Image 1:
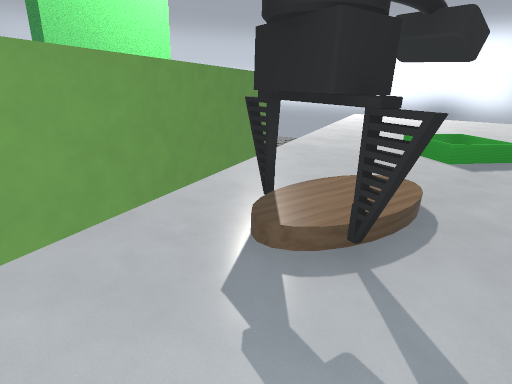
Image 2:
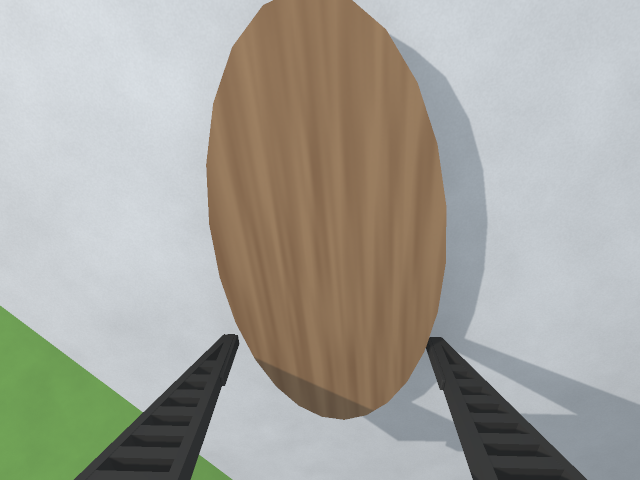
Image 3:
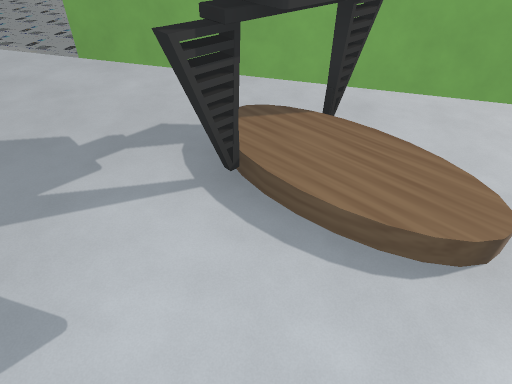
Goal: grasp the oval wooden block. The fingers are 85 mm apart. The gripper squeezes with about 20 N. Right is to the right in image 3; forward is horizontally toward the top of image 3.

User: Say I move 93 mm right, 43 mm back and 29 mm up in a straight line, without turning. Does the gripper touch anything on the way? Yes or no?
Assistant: Yes
